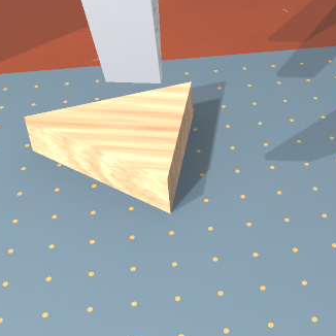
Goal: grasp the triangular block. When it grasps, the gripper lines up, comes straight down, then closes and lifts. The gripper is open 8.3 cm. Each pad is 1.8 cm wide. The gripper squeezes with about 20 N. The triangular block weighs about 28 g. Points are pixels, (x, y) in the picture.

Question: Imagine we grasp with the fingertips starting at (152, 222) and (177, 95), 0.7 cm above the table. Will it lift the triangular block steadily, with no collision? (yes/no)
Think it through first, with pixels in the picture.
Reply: Way in: clear.
The fingers overlap it by 1.3 cm from their tips.
Width at the pads: 6.5 cm
Once gripped, the pads press on it head-on.
Weight: about 28 g
Center of mass: (129, 140), 1.9 cm horizontally from the middle of where it's gripped
The pads can hold that.
Answer: yes
